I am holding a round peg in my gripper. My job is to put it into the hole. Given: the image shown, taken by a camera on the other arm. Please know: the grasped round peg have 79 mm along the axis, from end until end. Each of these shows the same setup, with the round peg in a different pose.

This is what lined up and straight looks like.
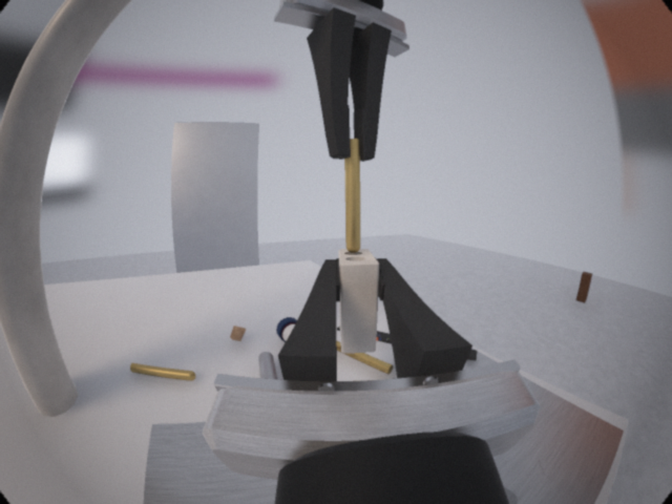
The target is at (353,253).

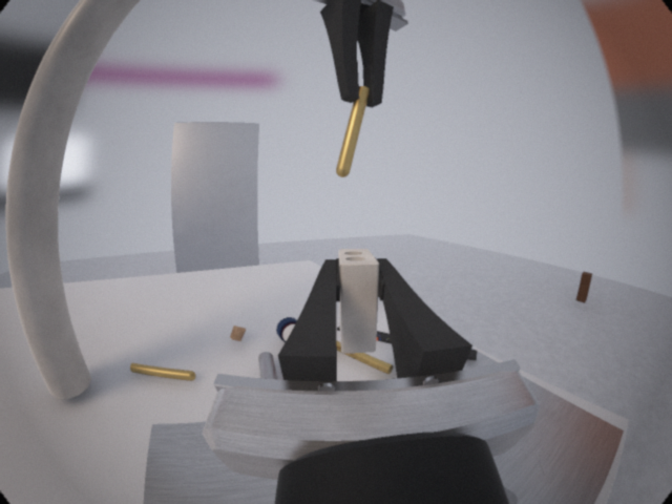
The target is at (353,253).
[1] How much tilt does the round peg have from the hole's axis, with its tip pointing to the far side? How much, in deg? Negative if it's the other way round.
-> -9
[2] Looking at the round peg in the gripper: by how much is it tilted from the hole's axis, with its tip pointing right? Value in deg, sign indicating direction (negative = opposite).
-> -14
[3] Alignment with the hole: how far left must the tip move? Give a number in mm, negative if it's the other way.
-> -7.9
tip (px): (341,177)
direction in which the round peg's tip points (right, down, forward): [-0.23, 0.97, 0.05]

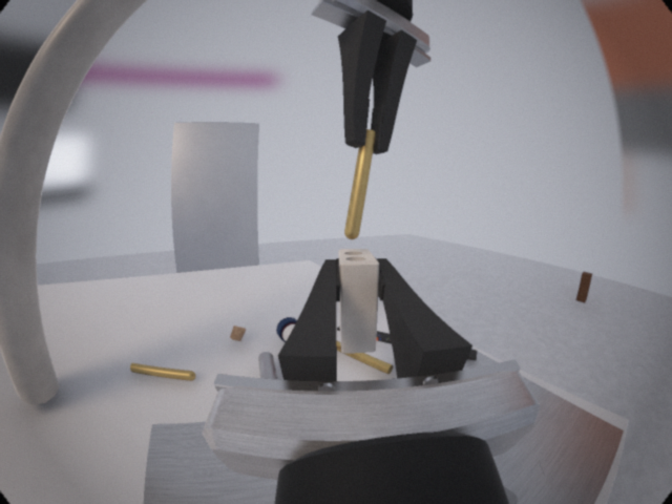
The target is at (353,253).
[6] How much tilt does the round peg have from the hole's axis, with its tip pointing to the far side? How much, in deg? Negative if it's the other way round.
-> -7
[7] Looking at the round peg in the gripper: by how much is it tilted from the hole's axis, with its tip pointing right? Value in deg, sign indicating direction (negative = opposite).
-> -10
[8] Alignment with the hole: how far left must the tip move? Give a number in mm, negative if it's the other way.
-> -1.9
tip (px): (350,239)
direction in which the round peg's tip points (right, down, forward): [-0.17, 0.98, 0.07]

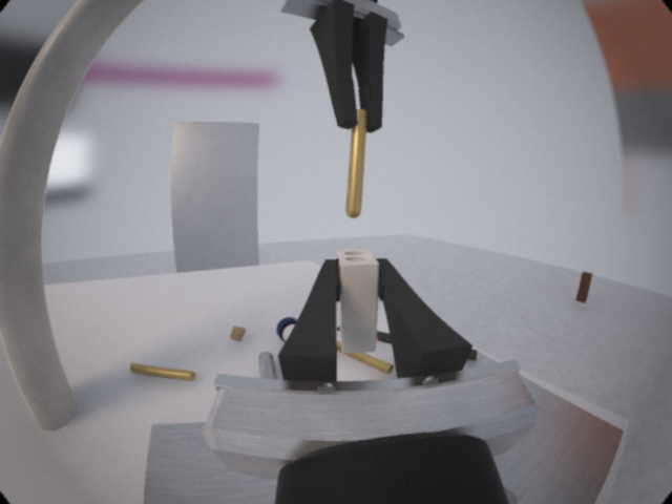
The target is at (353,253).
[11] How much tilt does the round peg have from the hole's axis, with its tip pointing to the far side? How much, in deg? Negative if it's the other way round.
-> -10
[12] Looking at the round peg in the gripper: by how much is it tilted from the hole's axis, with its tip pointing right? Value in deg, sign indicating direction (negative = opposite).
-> -5
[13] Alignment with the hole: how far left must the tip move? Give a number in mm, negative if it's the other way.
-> -0.2
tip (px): (352,218)
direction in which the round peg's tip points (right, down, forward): [-0.08, 1.00, 0.03]

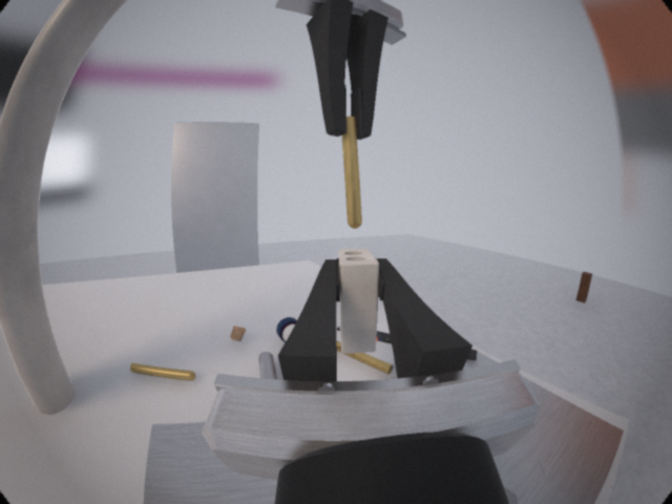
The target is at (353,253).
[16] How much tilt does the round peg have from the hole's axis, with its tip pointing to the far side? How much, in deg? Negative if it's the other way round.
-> 2
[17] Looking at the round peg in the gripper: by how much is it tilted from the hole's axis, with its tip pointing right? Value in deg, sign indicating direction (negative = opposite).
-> 3
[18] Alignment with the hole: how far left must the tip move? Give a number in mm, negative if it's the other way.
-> 1.3
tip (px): (355,228)
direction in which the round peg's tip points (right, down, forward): [0.07, 0.97, 0.22]

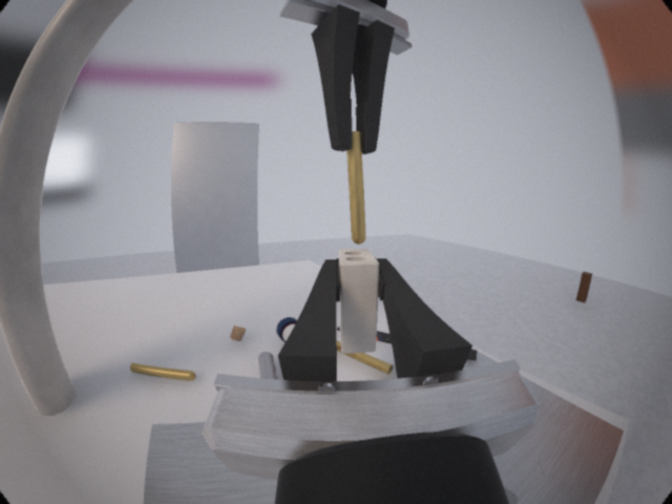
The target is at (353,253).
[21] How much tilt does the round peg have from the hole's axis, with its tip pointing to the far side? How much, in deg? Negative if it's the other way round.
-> 1
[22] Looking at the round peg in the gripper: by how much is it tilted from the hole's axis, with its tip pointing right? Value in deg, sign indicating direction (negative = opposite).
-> 2
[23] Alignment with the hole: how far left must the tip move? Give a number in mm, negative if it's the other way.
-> 4.0
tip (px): (358,244)
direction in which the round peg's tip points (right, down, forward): [0.06, 0.98, 0.21]

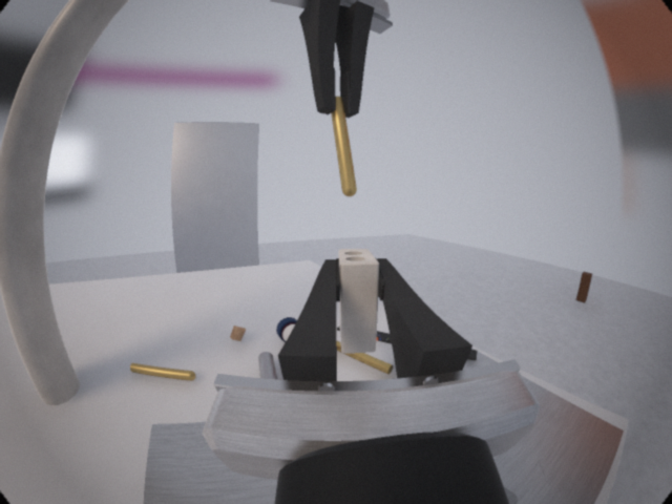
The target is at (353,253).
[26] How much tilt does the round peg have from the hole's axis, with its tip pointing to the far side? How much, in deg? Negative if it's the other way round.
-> -9
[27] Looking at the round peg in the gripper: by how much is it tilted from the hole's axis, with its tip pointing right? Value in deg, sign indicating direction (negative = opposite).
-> 7
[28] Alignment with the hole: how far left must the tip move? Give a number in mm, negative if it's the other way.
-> -1.7
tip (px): (350,196)
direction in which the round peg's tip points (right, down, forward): [0.13, 0.99, 0.03]

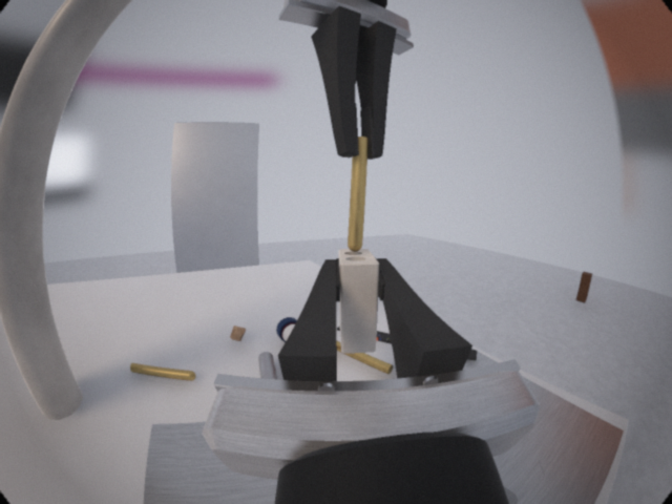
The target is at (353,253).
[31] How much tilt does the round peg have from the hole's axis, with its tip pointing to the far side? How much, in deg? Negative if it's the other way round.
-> -2
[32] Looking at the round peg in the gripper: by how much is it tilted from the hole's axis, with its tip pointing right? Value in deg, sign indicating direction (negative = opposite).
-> -4
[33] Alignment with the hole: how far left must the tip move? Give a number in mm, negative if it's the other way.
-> 0.8
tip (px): (354,251)
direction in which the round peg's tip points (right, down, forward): [-0.05, 0.98, 0.17]
